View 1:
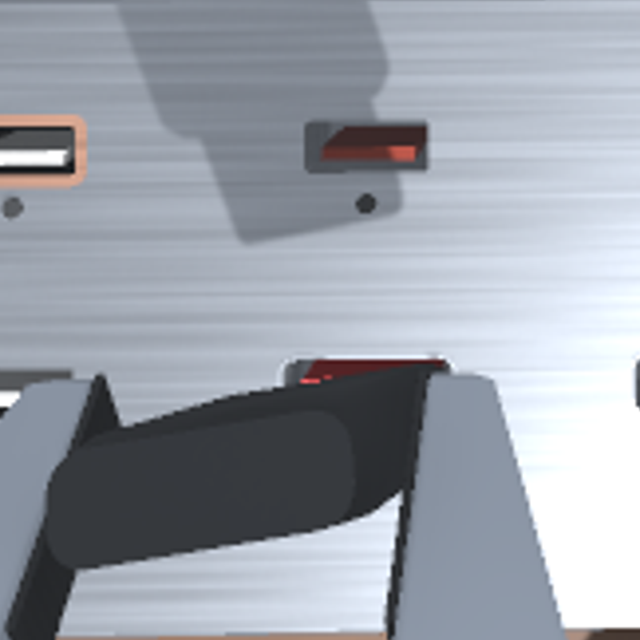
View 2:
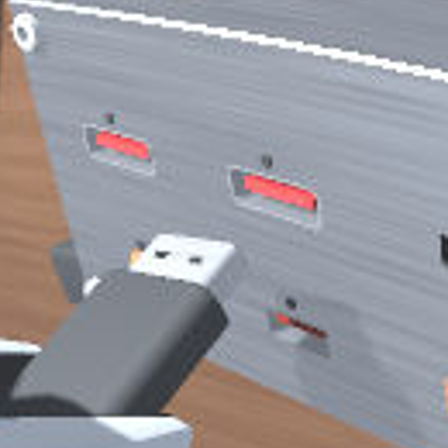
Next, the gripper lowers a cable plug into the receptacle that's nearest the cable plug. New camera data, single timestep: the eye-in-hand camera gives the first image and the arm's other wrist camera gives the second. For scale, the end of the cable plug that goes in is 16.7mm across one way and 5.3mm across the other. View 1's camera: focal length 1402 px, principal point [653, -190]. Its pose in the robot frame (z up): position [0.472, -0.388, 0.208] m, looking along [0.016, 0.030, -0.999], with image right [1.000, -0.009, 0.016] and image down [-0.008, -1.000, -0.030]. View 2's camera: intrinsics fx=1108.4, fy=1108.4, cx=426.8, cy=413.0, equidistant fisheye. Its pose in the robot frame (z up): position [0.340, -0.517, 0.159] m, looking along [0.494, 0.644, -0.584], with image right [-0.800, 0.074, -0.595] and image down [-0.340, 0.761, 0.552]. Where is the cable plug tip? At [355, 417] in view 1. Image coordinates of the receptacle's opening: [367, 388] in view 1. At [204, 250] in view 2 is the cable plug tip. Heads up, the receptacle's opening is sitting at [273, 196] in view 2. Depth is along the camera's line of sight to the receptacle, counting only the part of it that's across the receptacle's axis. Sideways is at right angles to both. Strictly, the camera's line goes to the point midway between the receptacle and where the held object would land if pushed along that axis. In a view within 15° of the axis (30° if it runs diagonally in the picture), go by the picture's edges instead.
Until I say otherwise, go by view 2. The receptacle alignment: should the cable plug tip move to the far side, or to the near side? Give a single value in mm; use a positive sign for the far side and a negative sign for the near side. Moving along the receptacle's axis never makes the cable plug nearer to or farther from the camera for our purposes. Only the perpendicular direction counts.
-3
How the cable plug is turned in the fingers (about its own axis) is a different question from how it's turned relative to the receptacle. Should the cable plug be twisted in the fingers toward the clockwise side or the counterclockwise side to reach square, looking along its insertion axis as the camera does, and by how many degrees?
the clockwise side, 8 degrees
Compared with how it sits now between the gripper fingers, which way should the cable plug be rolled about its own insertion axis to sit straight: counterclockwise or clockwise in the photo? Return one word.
clockwise
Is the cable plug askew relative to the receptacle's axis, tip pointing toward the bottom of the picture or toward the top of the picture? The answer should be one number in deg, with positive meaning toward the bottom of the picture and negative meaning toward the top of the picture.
-15
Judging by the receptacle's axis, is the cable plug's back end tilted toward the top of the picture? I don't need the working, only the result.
No
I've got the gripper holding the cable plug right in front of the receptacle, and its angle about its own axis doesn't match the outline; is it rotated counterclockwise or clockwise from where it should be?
It's rotated 9° counterclockwise from where it should be.
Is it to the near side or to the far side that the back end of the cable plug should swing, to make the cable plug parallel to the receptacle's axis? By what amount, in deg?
Near side, 6°
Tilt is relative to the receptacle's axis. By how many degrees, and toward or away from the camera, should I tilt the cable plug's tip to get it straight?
6 degrees, away from the camera.
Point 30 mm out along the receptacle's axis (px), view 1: [296, 531]
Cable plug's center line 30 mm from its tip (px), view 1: [249, 466]
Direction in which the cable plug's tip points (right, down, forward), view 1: [0.05, 0.29, 0.95]
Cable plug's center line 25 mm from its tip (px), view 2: [93, 386]
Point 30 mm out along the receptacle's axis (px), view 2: [116, 300]
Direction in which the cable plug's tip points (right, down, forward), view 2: [0.50, -0.76, 0.42]
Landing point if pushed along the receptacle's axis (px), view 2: [268, 208]
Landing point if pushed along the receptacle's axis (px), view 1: [381, 365]
